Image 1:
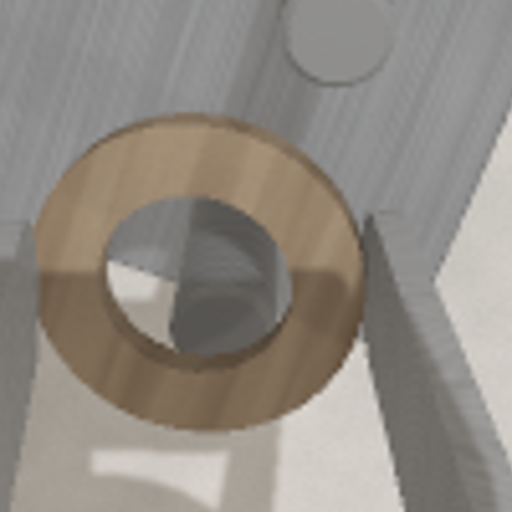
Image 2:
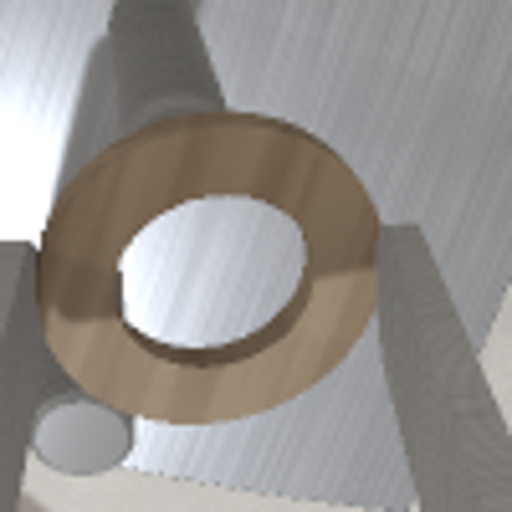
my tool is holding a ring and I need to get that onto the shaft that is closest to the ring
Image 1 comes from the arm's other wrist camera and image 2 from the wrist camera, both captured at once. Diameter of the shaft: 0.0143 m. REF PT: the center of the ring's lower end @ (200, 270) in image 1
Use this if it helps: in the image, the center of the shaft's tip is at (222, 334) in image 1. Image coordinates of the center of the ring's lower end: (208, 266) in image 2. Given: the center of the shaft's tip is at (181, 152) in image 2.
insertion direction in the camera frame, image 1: [0.07, -0.31, 0.95]
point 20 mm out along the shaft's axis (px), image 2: (196, 220)
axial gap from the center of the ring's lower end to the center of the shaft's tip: 6.1 mm
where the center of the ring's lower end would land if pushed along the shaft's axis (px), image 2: (202, 244)
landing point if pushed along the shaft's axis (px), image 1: (203, 248)
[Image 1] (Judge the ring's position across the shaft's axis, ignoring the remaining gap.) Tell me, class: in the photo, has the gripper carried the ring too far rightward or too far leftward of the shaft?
It has carried it too far leftward.
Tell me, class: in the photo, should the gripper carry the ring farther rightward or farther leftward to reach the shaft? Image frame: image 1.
It should carry it farther rightward.
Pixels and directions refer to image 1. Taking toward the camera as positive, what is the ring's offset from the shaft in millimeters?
12.4 mm
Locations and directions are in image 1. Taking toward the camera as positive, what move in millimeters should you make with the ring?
-12.4 mm
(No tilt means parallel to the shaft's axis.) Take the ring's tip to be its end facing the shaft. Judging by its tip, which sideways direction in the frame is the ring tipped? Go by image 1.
Right
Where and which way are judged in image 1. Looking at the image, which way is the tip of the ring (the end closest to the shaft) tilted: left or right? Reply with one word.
right
